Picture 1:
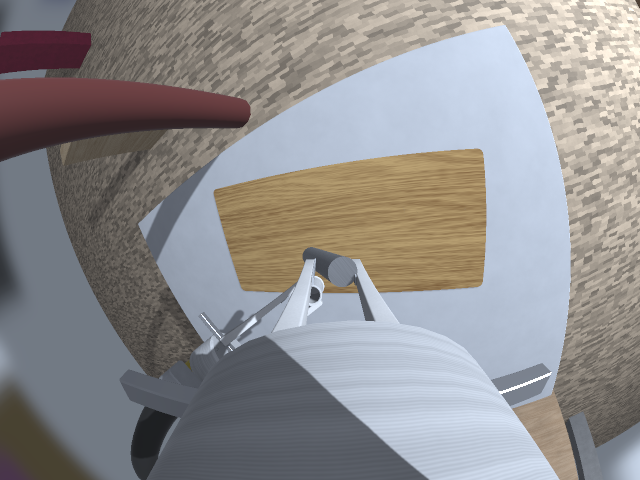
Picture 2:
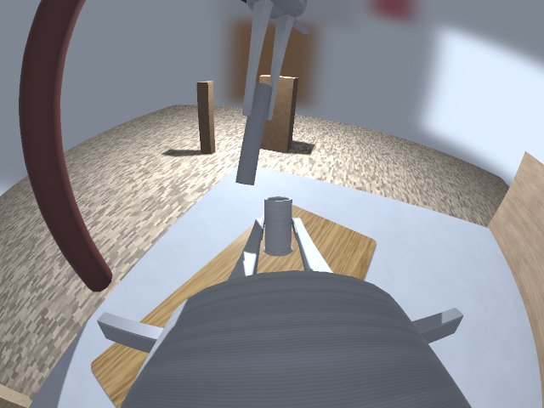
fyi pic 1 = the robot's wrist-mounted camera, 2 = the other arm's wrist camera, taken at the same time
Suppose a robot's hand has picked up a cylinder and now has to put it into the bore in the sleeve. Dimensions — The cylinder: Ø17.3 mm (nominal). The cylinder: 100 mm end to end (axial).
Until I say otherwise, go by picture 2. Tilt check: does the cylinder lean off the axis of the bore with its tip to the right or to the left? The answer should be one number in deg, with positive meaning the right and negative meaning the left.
-9.2

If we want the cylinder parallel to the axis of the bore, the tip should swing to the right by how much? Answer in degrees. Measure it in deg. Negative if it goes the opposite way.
9.2

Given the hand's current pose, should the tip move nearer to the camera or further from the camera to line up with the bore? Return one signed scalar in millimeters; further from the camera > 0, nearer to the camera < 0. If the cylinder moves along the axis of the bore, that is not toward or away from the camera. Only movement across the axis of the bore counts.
-28.6

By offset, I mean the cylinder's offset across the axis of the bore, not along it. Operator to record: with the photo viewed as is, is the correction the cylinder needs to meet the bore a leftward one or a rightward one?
Rightward

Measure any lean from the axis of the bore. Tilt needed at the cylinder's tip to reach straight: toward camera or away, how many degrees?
Away, 10.2°
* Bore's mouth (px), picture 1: (311, 295)
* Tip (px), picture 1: (311, 256)
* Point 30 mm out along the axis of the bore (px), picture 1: (308, 303)
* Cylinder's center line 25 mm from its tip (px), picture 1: (316, 258)
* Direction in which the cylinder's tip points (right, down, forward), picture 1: [-0.22, -0.02, 0.98]
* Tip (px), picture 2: (244, 183)
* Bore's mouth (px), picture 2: (278, 198)
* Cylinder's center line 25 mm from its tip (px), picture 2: (249, 157)
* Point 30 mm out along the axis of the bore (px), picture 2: (278, 160)
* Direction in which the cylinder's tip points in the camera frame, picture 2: [-0.15, 0.99, 0.00]
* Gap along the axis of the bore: 9.1 mm
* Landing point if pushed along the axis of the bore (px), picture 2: (245, 193)
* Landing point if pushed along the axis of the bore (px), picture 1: (312, 255)
